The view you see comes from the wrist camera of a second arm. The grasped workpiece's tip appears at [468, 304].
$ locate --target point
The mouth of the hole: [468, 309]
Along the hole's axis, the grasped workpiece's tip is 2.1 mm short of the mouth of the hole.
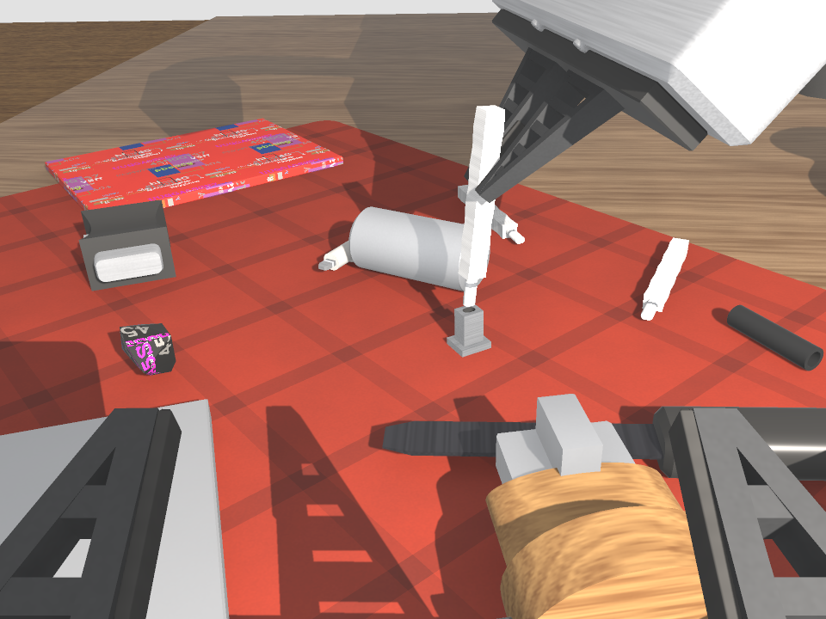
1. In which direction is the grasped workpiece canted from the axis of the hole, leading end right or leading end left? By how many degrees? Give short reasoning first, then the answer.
Leading end at [468, 304]
50 mm back along its center line: [485, 159]
If it were straight, that would be at [468, 160]
The difference has a component of 16.2 px right
At about 3.29 px/mm, that's 16.2 / 3.29 = 4.9 mm
Its back end leans asin(4.9 / 50) = 6° that way, so its leading end points left
Answer: 6 degrees left

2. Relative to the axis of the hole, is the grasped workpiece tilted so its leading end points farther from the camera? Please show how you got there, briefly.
If it were straight, the grasped workpiece would be seen about 61° from end-on
It's seen about 63° from end-on
Its back end leans 63 - 61 = 2° farther from the camera, so its leading end points closer to the camera
Answer: No

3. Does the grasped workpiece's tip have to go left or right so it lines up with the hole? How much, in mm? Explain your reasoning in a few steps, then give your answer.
Leading end at [468, 304], hole at [468, 309]
Gap along the axis ≈ 2.1 mm
Pushed straight in, it lands at [468, 309]
Its miss has a component of 0.2 px left
Scale that way ≈ 2.98 px/mm
Offset = 0.2 / 2.98 = 0.1 mm
Answer: 0.1 mm right

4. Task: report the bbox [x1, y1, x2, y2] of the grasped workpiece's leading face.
[462, 301, 474, 306]

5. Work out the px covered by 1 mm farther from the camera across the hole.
1.4

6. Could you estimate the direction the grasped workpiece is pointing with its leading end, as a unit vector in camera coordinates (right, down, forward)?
[-0.07, 0.89, 0.46]

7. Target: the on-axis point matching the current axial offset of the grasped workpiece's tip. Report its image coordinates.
[468, 304]
